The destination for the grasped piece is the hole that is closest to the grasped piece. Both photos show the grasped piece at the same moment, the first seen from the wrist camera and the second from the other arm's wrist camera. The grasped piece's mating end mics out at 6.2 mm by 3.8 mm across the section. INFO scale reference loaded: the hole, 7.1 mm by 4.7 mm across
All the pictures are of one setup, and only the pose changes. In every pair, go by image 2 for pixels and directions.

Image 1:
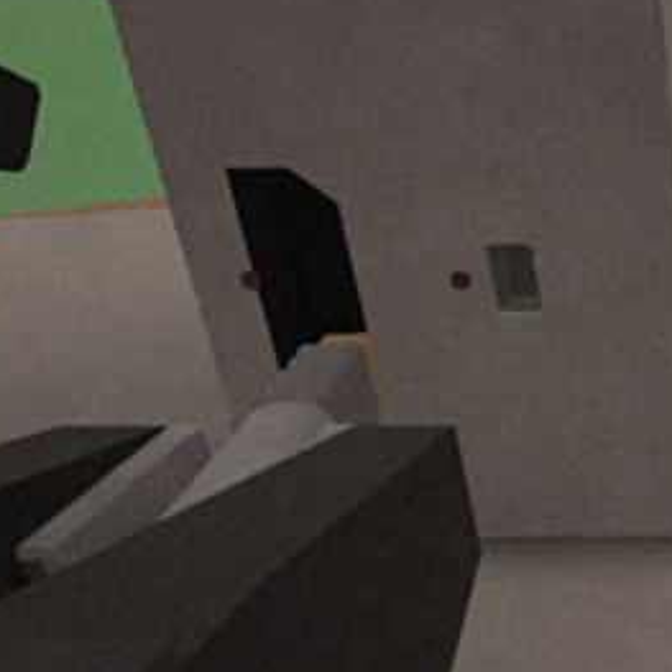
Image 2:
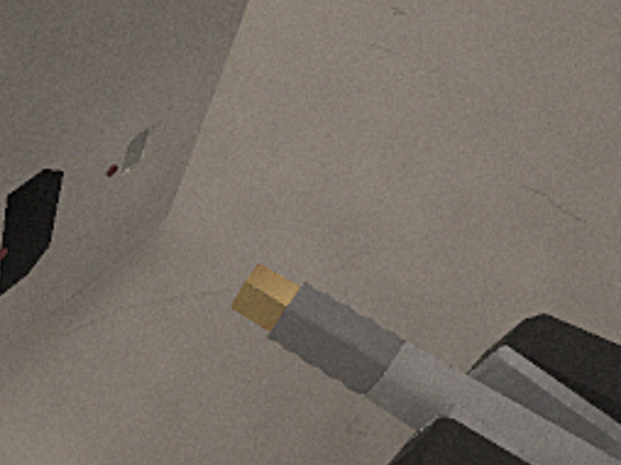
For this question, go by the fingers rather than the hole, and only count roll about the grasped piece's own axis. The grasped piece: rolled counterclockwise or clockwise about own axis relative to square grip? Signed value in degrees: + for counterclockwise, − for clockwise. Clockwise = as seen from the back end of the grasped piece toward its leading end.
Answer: 0

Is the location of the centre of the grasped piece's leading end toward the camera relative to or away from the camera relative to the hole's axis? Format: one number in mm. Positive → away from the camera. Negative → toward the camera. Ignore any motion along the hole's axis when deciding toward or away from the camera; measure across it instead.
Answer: -4.0

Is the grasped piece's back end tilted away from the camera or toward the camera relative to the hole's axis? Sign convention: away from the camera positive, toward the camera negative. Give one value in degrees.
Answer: 5

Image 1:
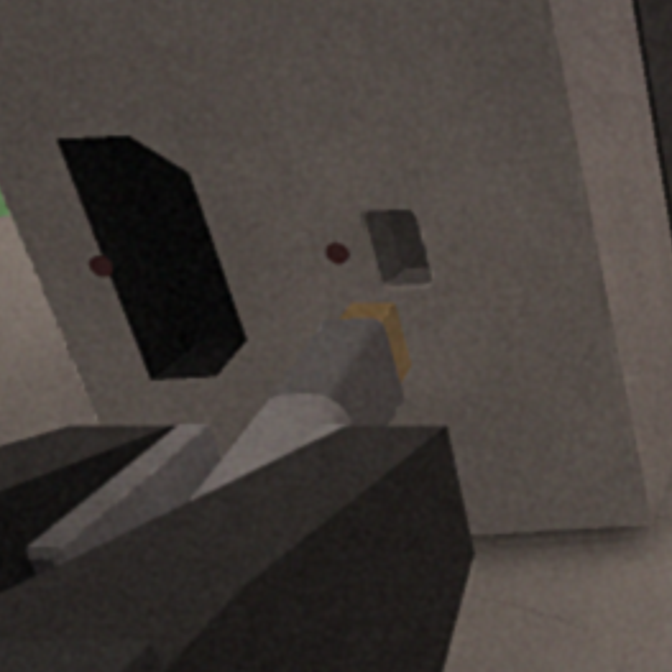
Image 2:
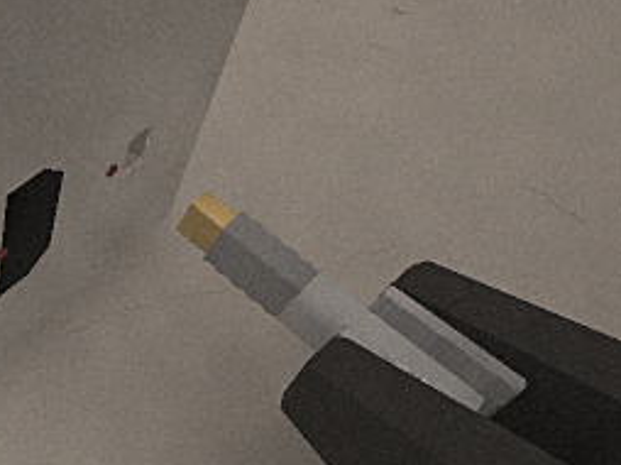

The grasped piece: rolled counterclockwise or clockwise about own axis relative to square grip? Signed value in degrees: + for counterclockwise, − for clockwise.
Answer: 0

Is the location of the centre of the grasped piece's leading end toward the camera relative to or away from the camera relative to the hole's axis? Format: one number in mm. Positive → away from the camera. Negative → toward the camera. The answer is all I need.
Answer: 4.0

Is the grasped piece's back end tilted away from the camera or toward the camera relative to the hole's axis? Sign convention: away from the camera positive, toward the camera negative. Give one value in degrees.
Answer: 5

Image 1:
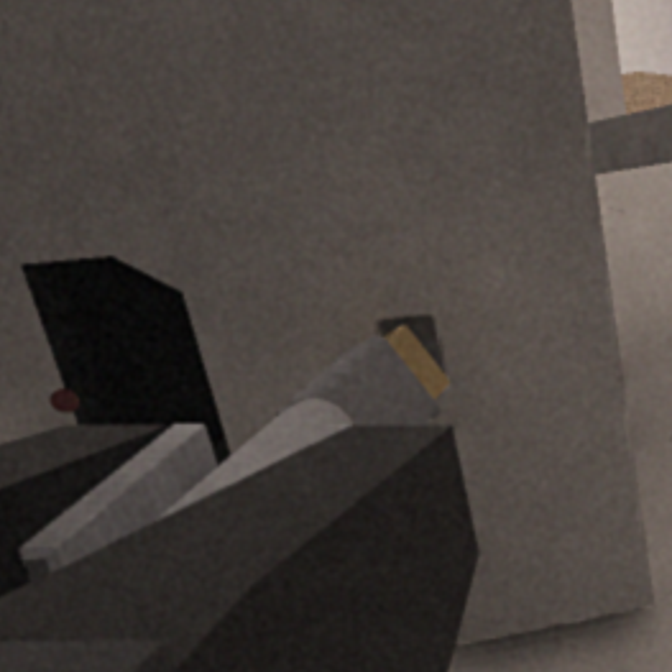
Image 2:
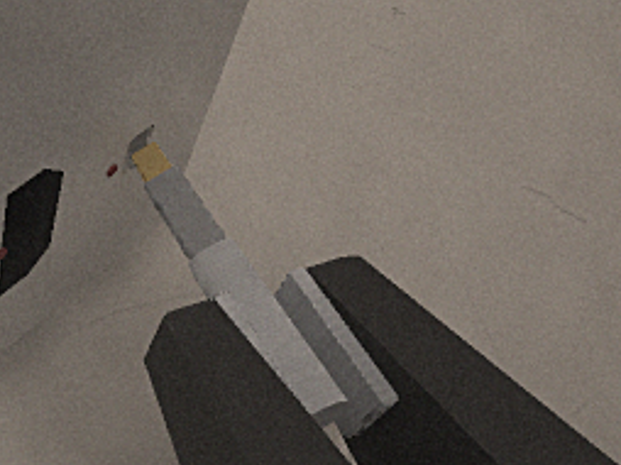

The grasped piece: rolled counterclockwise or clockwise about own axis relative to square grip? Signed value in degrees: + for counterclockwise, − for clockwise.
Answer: 28

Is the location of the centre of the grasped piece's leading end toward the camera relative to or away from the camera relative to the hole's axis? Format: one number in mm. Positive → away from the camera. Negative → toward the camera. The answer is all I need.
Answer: -0.2

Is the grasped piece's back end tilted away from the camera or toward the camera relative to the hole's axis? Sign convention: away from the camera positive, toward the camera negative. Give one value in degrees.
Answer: -14

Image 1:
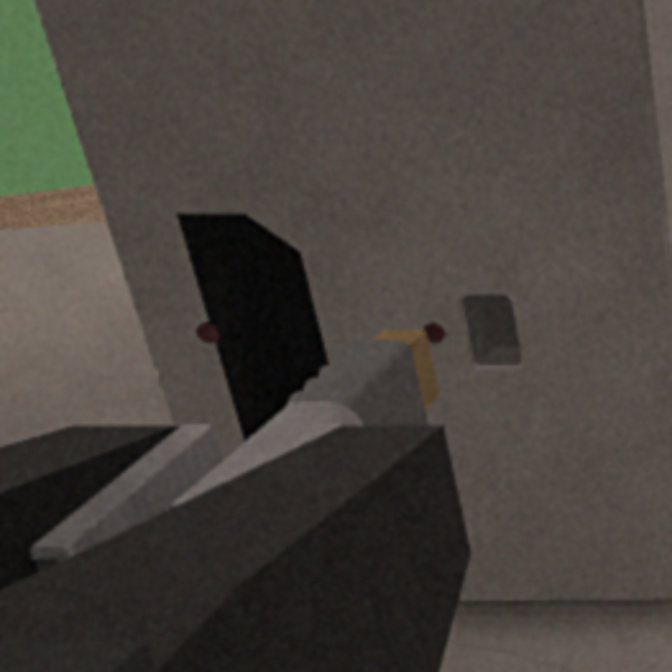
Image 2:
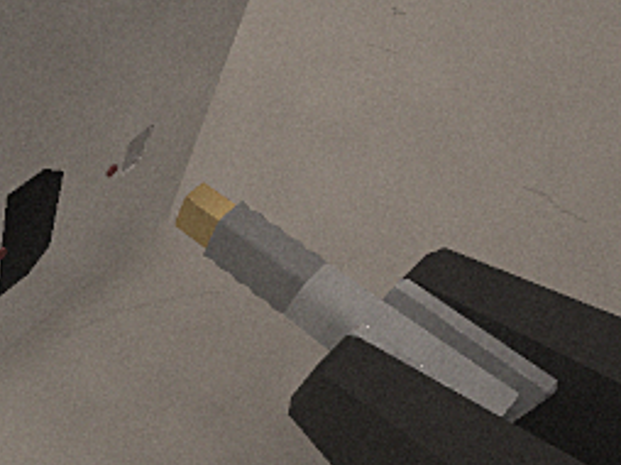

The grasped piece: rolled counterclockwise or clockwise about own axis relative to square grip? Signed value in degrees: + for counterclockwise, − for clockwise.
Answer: 0

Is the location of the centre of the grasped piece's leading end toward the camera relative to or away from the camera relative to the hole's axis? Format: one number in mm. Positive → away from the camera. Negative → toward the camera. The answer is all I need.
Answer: -3.2

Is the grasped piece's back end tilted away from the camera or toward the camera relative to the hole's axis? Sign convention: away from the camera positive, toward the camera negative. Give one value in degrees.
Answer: 0

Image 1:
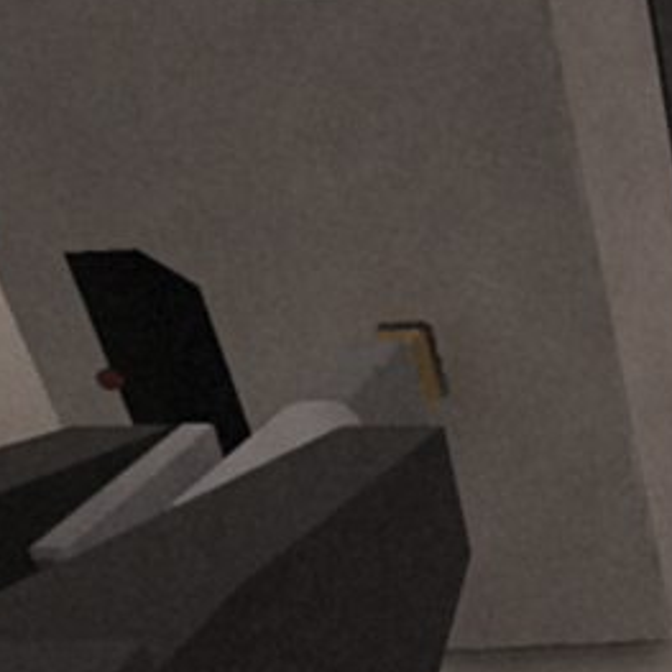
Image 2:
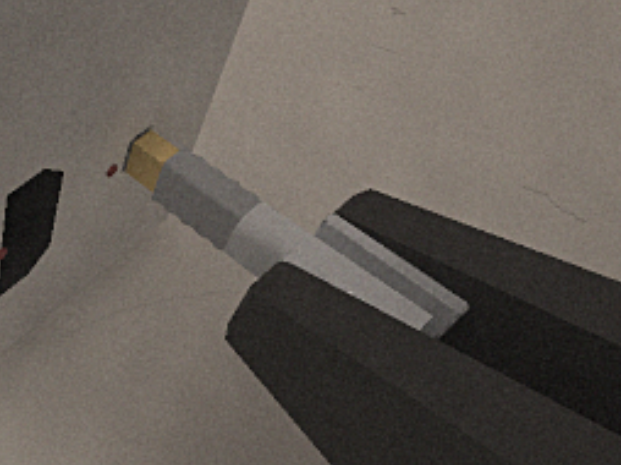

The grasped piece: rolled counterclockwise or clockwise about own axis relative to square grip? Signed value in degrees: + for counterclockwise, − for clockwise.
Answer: 3

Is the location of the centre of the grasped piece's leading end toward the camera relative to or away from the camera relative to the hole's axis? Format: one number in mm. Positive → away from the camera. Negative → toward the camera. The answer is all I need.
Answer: -0.1

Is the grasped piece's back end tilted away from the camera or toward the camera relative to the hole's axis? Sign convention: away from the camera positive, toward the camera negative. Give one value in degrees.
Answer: 0
